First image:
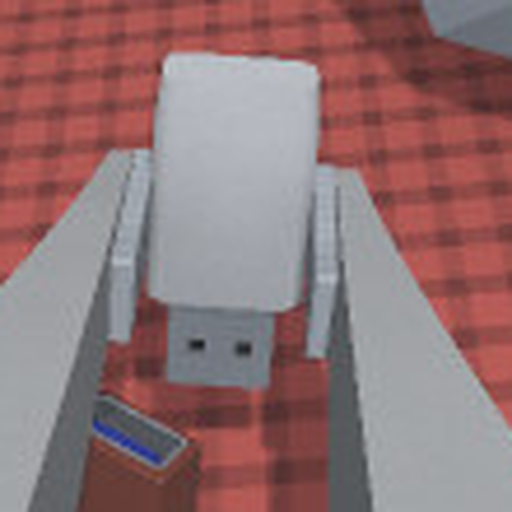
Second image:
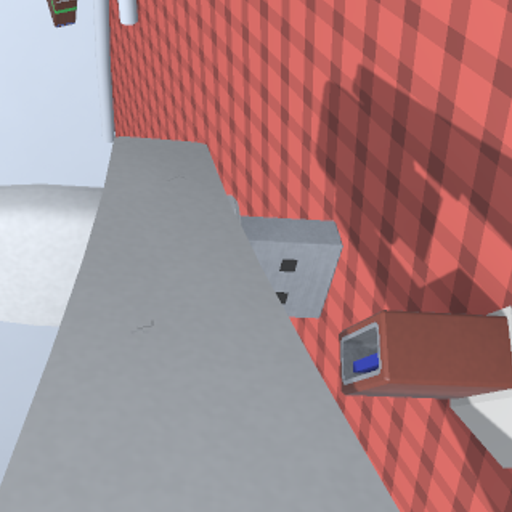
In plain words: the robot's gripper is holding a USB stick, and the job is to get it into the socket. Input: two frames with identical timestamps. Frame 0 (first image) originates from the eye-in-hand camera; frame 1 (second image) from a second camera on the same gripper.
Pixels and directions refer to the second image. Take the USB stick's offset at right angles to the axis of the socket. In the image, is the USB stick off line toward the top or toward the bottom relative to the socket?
Toward the top
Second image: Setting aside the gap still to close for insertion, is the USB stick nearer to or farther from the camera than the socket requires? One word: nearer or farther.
nearer
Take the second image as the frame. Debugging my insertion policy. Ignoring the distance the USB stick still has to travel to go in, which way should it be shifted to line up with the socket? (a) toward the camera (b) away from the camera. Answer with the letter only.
b
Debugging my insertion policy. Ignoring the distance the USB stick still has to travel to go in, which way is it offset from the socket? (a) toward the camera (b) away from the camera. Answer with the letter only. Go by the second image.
a
